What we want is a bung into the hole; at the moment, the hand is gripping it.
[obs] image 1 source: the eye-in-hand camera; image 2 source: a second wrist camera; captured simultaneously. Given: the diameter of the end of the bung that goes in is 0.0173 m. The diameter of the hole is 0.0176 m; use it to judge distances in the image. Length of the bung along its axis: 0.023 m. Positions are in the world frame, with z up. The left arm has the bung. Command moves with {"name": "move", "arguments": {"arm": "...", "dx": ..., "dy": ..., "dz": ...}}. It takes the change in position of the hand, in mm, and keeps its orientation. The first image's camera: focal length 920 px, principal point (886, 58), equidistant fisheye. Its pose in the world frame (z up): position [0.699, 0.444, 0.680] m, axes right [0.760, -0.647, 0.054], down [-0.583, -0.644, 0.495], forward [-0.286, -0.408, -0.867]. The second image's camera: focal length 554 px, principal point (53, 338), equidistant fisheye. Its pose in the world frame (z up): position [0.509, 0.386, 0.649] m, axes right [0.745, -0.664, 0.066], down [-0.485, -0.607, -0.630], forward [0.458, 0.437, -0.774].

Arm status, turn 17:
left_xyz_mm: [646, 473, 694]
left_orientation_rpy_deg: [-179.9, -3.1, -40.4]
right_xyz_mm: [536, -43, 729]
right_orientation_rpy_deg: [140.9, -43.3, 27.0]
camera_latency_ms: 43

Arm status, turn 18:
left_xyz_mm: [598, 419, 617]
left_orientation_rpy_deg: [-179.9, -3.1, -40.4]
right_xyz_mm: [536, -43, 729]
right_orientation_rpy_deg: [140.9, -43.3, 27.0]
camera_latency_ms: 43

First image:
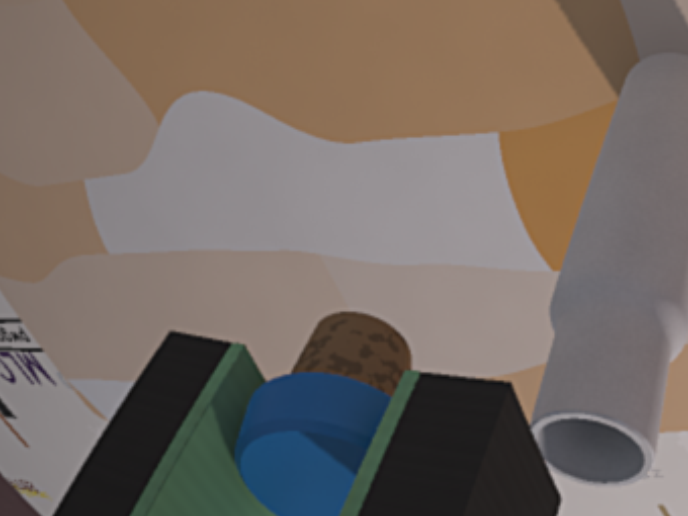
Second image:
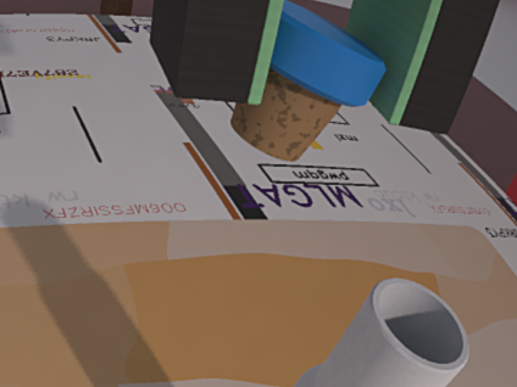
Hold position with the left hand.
{"name": "move", "arguments": {"arm": "left", "dx": 0, "dy": 0, "dz": 0}}
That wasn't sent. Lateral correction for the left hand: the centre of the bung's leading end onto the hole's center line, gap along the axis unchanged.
{"name": "move", "arguments": {"arm": "left", "dx": -4, "dy": -40, "dz": 0}}
